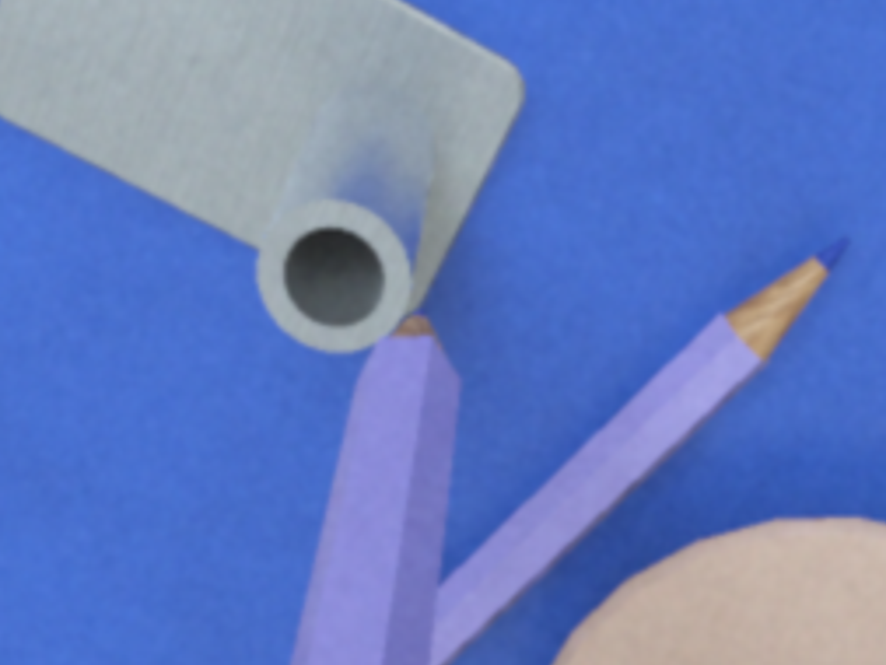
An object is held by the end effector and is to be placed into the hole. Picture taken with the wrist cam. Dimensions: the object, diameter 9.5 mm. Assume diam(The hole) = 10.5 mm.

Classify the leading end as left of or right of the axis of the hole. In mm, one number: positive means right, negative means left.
9
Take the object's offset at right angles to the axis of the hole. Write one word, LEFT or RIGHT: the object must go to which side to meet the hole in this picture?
LEFT
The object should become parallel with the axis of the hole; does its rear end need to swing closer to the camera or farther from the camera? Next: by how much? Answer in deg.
0°
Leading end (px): (420, 313)
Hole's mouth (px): (334, 277)
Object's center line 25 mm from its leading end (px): (403, 411)
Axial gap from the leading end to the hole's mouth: 9 mm
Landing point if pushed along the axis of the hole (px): (425, 284)
